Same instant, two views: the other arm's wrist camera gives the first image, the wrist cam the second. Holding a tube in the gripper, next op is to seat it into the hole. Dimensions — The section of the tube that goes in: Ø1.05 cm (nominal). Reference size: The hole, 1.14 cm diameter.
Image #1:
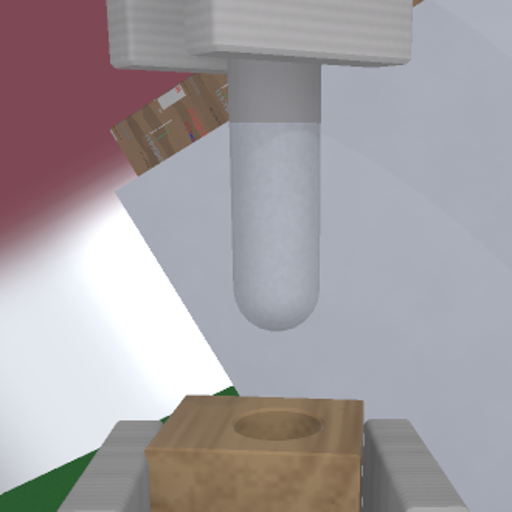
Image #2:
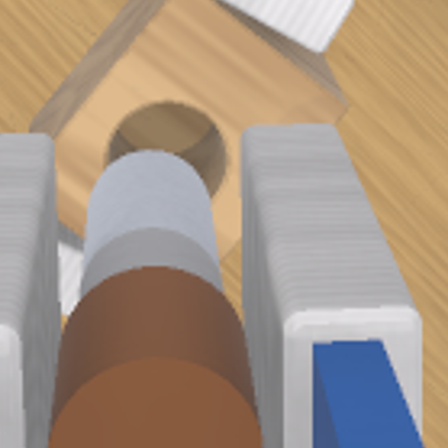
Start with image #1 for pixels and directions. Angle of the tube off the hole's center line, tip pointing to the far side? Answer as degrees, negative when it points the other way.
0
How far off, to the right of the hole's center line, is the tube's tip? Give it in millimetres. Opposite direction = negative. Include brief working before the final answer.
Tip at (277, 329), hole at (277, 422)
Gap along the axis ≈ 13.1 mm
Pushed straight in, it lands at (277, 428)
Its miss has a component of 0.1 px right
Scale that way ≈ 7.75 px/mm
Offset = 0.1 / 7.75 = 0.0 mm
=> 0.0
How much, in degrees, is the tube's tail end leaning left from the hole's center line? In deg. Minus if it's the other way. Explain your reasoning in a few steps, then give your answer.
Tip at (277, 329)
20 mm back along its center line: (275, 161)
If it were straight, that would be at (275, 161)
The difference has a component of 0.0 px left
At about 8.64 px/mm, that's 0.0 / 8.64 = 0.0 mm
Its tail end leans asin(0.0 / 20) = 0° that way
=> 0
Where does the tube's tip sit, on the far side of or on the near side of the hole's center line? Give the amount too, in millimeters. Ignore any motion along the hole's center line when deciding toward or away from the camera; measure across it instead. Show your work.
Image #1: tip at (277, 329), hole at (277, 422)
Image #2: tip at (149, 193), hole at (167, 162)
Let g be the gap along the axis, d the offset away from image #1's camera, and s the offset to the right in image #1
s ≈ 0.0 mm
In image #1 it looks 11.5 mm out along the axis: 0.94 g + 0.35 d = 11.5
In image #2 it looks -1.8 mm across the axis (right is positive): 0.82 d - 0.57 s = -1.8
Solving: g = 13.1 mm, d = -2.2 mm
=> 2.2 mm to the near side
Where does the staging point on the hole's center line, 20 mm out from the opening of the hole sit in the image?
(276, 270)
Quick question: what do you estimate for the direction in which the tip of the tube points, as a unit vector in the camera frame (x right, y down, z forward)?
[0.00, 0.96, 0.28]
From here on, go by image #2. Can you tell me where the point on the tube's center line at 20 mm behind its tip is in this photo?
(151, 276)
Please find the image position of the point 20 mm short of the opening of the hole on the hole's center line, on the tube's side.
(171, 231)
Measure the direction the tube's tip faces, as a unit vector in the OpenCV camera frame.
[-0.09, -0.18, 0.98]
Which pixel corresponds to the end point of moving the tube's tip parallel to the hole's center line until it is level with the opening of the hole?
(148, 151)
